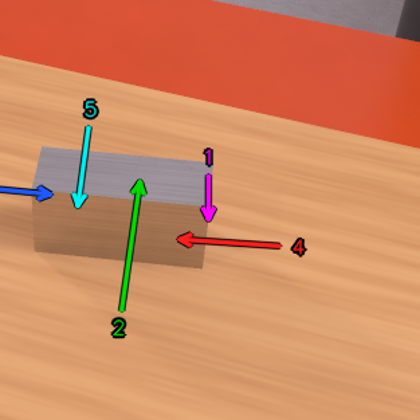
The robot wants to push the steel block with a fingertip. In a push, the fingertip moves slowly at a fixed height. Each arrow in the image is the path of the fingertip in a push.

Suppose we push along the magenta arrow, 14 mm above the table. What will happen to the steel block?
It slides, and turns clockwise by about 20° (seen from above).

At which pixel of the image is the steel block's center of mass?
(122, 207)

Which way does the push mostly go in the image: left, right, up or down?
down

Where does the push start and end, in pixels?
From (208, 175) to (208, 219)
